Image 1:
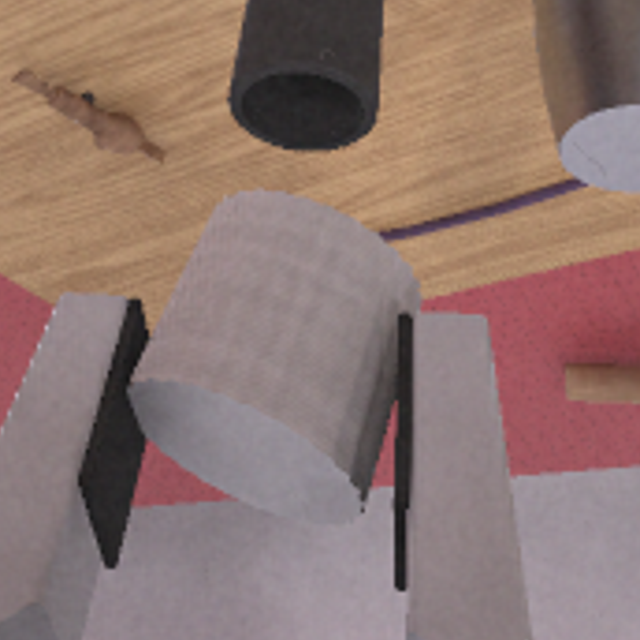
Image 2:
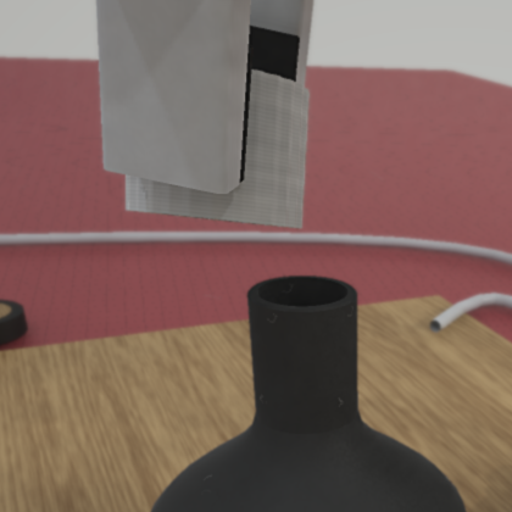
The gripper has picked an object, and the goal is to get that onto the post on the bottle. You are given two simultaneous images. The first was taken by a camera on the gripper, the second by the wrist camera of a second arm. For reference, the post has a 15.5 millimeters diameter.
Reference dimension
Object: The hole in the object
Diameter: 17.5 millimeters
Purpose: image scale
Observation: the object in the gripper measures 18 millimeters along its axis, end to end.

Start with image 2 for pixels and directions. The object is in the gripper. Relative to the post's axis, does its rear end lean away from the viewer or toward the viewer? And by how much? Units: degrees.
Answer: 14.4° away

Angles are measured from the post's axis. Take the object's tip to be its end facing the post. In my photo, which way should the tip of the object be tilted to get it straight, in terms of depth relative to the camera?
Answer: Away from the camera

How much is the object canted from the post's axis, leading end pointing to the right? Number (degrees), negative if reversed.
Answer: -6.1

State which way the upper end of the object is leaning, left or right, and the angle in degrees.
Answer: Right, 6.1 degrees

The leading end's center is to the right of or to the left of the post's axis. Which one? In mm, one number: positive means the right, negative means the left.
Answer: -11.1

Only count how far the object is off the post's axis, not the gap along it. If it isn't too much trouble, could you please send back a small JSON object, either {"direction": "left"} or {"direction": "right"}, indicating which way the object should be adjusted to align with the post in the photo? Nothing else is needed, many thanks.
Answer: {"direction": "right"}
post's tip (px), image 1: [302, 110]
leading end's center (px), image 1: [314, 262]
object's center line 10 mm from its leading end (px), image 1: [274, 364]
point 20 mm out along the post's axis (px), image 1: [276, 319]
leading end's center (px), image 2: [216, 219]
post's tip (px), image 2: [302, 291]
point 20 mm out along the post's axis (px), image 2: [297, 142]
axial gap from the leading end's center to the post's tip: 9.7 mm
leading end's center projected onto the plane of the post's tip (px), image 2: [222, 289]
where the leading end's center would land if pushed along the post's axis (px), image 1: [323, 171]

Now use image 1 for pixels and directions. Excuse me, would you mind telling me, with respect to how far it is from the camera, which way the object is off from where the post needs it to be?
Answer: Too far from the camera

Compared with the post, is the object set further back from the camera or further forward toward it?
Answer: Further back
